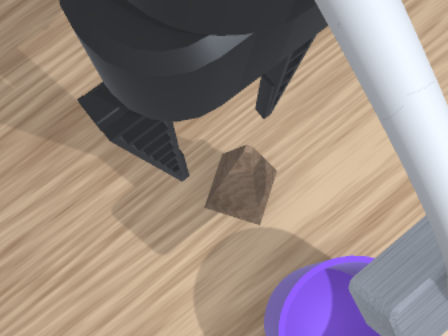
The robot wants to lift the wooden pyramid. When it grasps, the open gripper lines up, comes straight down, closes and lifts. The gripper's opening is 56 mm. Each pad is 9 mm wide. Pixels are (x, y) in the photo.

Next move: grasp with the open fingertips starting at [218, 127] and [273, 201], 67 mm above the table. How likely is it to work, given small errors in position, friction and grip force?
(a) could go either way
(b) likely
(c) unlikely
b
